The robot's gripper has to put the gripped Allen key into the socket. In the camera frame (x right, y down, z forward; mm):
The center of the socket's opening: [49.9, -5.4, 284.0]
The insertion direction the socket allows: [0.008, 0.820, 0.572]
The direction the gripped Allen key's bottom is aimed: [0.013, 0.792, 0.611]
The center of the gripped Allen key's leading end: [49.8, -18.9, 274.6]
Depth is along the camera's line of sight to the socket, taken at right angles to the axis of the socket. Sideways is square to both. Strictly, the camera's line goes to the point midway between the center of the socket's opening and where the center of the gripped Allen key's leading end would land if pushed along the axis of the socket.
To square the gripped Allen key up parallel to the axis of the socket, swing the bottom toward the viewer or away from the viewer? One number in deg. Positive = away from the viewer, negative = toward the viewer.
-3
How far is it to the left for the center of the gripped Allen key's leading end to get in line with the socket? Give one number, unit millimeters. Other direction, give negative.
0.0
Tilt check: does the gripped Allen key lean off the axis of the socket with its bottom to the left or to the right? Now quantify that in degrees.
0°
